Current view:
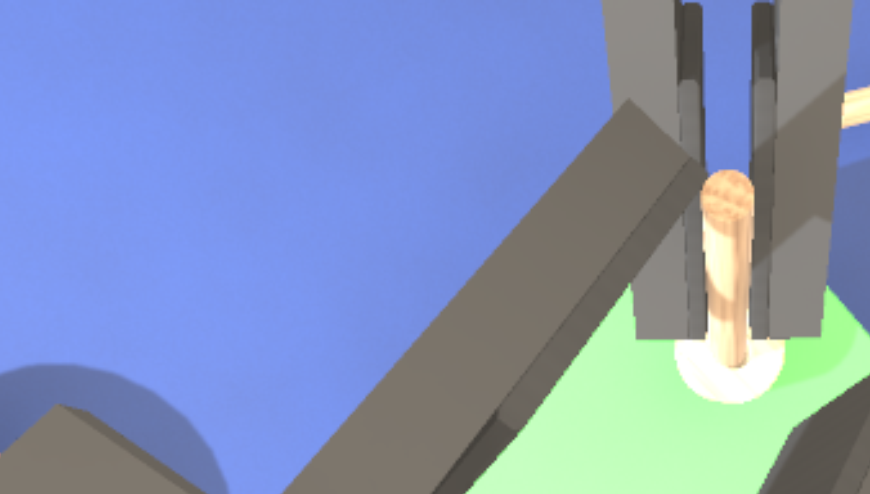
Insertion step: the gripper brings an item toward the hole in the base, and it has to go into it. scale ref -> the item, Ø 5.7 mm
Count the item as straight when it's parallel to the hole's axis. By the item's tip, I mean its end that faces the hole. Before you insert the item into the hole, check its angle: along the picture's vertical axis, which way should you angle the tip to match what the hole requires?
Up

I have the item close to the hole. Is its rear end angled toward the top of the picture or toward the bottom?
Top

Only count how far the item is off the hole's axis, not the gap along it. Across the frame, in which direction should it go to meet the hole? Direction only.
right

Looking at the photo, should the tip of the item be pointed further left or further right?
It should be pointed further left.
